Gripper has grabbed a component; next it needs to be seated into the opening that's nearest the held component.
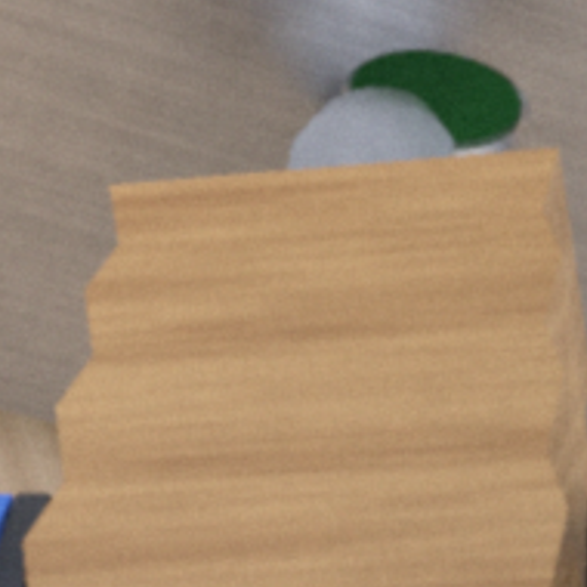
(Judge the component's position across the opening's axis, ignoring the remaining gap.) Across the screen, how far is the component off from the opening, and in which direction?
5.1 mm to the left

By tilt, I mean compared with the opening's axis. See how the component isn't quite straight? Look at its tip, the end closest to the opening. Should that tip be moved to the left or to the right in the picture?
Left

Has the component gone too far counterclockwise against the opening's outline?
Yes

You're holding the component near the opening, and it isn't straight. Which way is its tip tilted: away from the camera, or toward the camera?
away

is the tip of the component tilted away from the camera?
yes

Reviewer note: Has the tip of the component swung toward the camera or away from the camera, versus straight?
The tip has swung 5° away from the camera.
